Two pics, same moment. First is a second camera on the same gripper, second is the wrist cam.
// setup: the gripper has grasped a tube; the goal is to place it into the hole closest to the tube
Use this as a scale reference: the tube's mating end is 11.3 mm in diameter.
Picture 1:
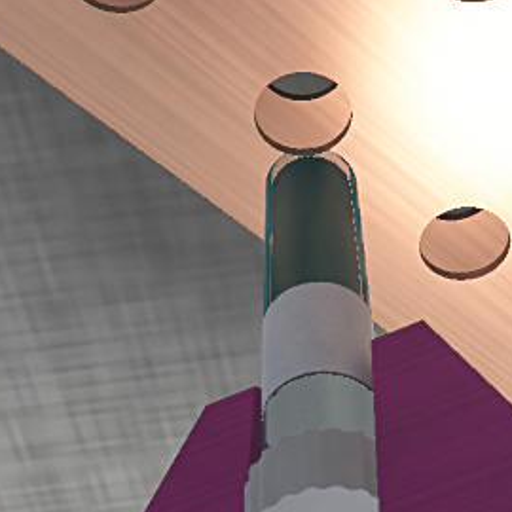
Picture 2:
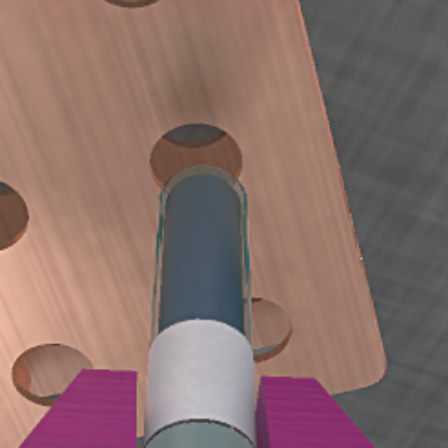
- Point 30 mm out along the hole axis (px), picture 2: (203, 301)
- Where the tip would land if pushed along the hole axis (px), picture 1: (309, 130)
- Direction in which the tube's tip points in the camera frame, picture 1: [-0.05, -0.48, 0.88]

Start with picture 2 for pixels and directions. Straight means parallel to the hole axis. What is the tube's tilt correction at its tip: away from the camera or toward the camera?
The tip needs 2° away from the camera.

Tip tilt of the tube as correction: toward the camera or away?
As correction, the tip should be tilted 2° away from the camera.
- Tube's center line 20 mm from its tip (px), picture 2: (201, 302)
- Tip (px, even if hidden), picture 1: (310, 183)

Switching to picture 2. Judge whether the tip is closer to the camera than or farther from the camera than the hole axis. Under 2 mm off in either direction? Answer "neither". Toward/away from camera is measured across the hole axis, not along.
Closer

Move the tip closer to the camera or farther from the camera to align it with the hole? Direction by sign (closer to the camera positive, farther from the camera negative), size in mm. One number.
-2.5
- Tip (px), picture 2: (203, 198)
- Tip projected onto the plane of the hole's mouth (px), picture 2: (200, 147)

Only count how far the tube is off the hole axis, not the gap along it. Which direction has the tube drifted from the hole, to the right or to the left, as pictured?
It has drifted to the right.

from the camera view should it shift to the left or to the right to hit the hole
to the left
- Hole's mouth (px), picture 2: (196, 163)
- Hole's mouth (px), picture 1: (303, 114)
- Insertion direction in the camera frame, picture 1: [-0.03, -0.53, 0.85]
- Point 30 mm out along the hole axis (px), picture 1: (305, 255)

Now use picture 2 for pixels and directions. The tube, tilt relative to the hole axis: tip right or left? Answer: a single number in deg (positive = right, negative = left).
3

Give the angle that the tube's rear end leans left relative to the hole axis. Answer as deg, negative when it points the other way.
3
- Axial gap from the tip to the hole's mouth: 12.2 mm

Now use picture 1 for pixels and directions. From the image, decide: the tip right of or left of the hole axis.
Right

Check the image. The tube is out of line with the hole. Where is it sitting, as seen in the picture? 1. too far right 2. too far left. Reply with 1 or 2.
1

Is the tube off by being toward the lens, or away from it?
Away from the lens, 2.4 mm.

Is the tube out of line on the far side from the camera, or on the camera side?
On the far side from the camera, 2.4 mm.
